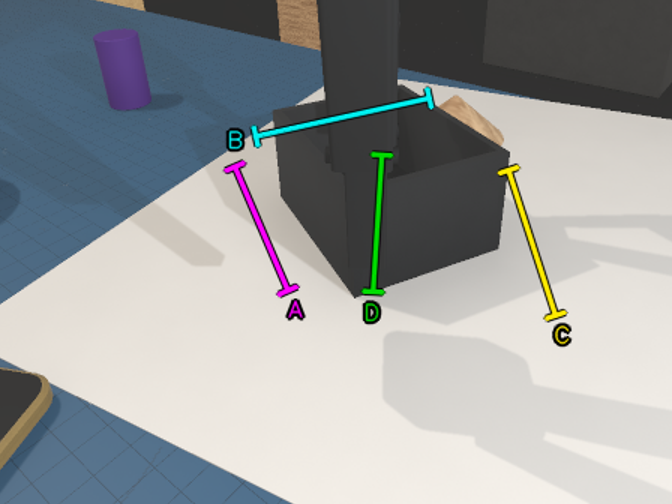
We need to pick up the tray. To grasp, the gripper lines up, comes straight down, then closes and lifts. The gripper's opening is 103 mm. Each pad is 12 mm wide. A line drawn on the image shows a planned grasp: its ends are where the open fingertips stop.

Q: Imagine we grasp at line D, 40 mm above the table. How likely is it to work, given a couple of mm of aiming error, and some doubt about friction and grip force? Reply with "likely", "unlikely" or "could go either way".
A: likely
